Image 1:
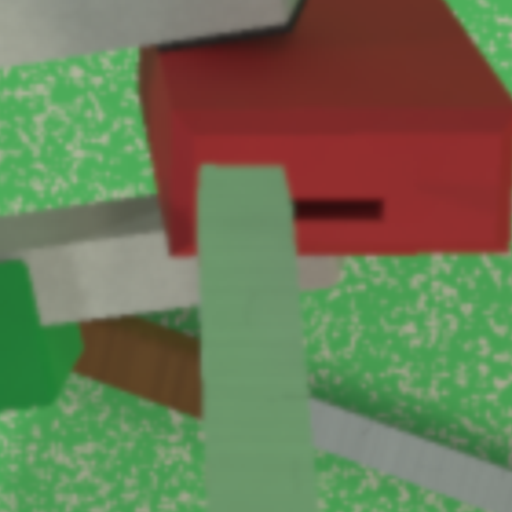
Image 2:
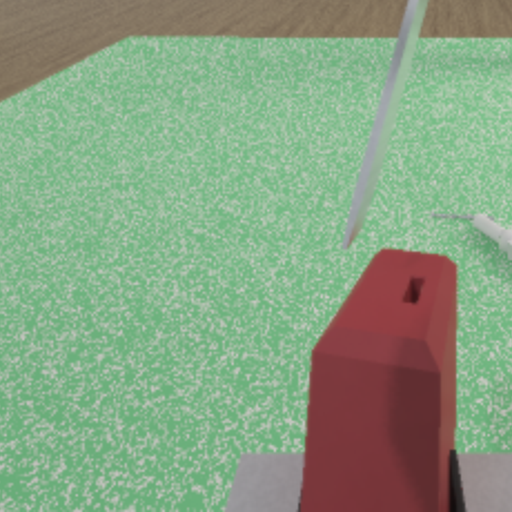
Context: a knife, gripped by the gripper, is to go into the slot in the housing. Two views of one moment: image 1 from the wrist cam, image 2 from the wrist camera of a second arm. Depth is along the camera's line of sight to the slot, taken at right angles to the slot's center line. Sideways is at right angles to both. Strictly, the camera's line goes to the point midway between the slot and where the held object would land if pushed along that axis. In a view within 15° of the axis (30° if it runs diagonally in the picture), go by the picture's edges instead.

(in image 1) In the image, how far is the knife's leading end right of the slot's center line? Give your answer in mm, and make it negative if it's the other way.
-8.4
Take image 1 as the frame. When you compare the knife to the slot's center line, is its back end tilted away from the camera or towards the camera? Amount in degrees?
away, 12.6°
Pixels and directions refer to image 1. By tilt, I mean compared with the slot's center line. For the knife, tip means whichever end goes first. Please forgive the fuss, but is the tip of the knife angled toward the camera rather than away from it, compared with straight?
Yes
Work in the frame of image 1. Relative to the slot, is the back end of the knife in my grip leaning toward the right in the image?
No
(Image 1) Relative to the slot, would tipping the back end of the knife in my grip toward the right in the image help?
Yes
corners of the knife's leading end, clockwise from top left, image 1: (200, 165), (282, 166), (282, 172), (200, 171)
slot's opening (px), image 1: (335, 210)
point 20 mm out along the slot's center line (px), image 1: (359, 269)
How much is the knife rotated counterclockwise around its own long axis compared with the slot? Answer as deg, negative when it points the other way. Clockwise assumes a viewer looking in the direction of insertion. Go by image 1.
0.0
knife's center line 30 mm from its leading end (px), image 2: (404, 52)
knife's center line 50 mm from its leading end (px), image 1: (258, 449)
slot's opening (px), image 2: (413, 288)
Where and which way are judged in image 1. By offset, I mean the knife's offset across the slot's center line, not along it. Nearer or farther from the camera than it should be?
nearer
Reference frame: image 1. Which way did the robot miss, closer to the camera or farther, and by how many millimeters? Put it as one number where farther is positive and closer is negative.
-12.1 mm
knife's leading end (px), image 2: (352, 238)
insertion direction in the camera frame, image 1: [-0.03, -0.36, 0.93]
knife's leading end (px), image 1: (241, 168)
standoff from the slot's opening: 10.3 mm
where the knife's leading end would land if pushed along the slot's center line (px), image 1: (233, 141)
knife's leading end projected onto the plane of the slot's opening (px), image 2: (347, 312)
